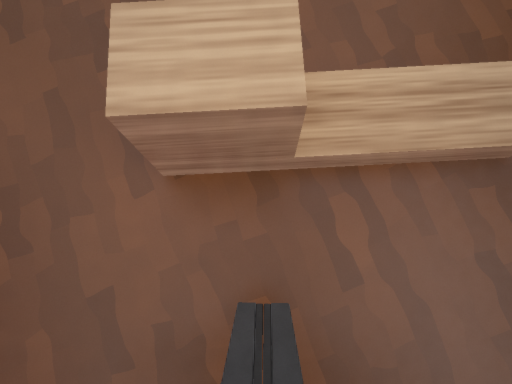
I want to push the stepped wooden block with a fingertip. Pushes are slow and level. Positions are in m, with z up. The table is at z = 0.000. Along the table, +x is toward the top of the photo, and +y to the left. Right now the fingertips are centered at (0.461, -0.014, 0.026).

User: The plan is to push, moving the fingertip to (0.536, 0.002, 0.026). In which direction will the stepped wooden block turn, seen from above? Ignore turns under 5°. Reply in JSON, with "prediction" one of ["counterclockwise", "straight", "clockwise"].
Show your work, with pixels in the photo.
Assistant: The push goes from (263, 316) to (220, 108).
In the photo, it goes mostly up.
The center of mass is at (279, 106).
The push's line passes left of the center of mass.
Pushing up, left of the center of mass, turns it clockwise.
Answer: {"prediction": "clockwise"}

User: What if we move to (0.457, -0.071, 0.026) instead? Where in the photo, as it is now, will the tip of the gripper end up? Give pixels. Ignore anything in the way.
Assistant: (438, 327)

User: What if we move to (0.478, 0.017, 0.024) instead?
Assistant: (174, 262)
